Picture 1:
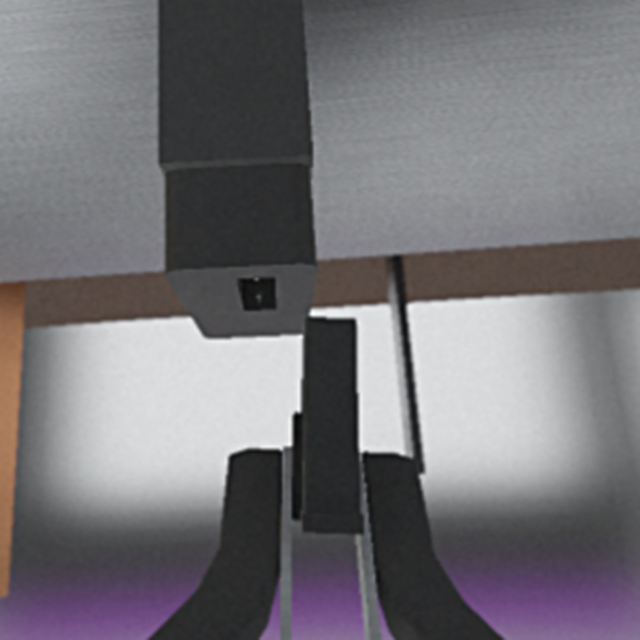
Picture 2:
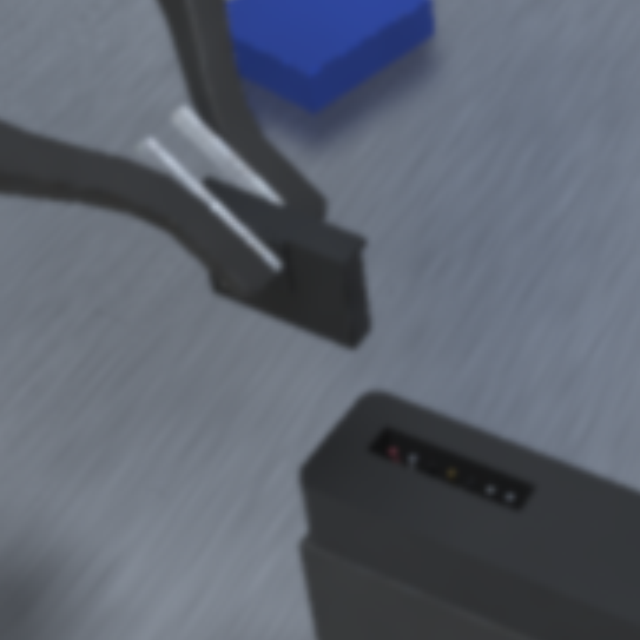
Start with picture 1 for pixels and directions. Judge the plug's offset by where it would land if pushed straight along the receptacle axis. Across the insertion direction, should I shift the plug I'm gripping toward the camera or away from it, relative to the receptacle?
I should shift it away from the camera.
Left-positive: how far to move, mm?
11 mm
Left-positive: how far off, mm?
-11 mm
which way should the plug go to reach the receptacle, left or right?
left
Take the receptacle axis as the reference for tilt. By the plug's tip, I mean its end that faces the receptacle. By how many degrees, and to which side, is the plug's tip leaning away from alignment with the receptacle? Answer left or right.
4 degrees, right
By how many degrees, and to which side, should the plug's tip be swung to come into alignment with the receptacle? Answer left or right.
4 degrees, left
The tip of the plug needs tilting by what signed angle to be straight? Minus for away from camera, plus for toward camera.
-2°
